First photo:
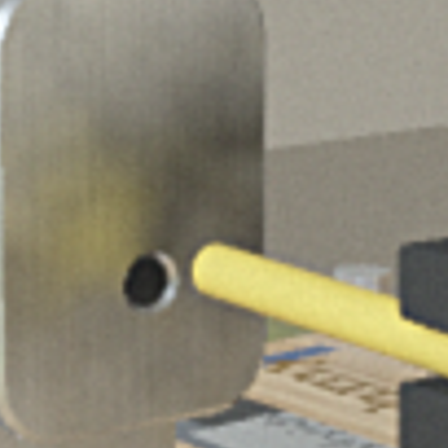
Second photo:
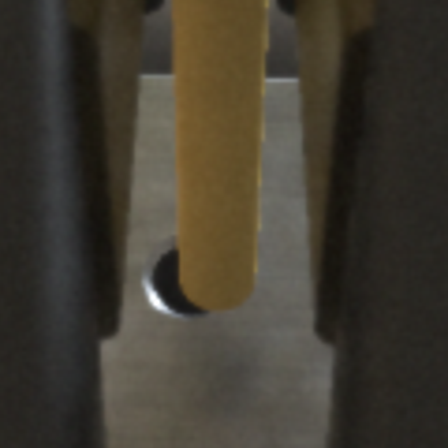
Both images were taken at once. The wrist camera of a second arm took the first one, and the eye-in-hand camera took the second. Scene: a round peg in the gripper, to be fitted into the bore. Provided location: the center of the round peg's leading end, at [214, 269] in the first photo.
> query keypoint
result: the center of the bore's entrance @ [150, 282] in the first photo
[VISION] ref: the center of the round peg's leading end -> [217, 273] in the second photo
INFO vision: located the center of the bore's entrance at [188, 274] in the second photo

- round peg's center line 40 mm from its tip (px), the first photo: [406, 331]
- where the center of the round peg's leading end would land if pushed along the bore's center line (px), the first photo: [179, 258]
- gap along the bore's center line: 9 mm
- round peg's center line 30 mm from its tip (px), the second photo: [219, 54]
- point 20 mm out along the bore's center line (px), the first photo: [234, 312]
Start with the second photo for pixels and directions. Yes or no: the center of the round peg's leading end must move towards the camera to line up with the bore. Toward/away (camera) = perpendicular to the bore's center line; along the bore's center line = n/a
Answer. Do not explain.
no
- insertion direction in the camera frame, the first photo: [-0.50, -0.06, 0.86]
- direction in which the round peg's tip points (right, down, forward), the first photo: [-0.50, -0.06, 0.86]
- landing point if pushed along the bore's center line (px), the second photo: [217, 324]
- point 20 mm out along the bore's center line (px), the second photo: [186, 148]
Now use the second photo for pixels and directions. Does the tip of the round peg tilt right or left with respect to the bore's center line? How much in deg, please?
0 degrees
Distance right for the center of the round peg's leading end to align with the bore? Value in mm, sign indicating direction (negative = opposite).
-3
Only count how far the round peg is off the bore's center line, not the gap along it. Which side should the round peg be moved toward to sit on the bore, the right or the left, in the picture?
left
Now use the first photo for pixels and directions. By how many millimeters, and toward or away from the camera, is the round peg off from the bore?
3 mm away from the camera.
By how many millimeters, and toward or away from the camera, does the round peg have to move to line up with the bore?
3 mm toward the camera.
